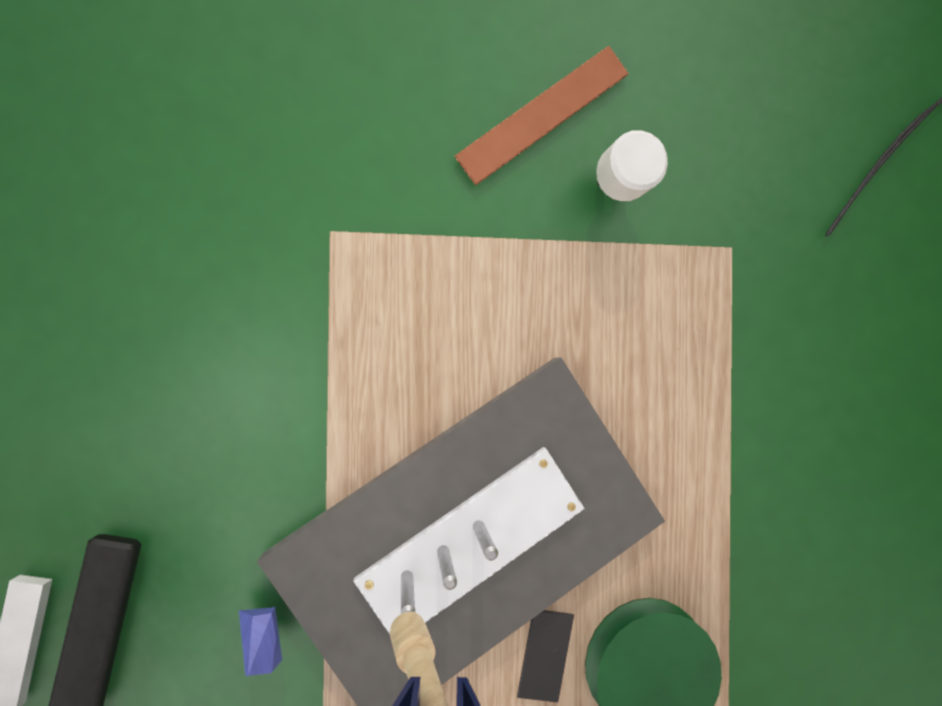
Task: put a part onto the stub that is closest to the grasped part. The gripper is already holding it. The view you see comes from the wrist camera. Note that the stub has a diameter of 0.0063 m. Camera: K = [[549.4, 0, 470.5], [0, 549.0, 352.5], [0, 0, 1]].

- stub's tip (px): (408, 614)
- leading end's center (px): (407, 629)
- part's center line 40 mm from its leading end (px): (427, 690)
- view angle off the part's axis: 27.2°
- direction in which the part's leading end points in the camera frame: [-0.27, 0.01, 0.96]
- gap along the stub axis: 0.025 m
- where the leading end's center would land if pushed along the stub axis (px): (406, 600)
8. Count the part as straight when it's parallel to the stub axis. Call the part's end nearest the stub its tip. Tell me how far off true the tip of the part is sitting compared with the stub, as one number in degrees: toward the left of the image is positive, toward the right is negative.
8.0°
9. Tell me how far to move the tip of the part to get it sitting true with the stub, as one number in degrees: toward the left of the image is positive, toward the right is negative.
-8.0°
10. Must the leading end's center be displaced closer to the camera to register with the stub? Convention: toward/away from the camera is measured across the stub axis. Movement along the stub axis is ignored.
no
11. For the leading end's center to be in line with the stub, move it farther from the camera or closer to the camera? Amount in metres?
farther, 0.006 m
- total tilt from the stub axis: 8.0°
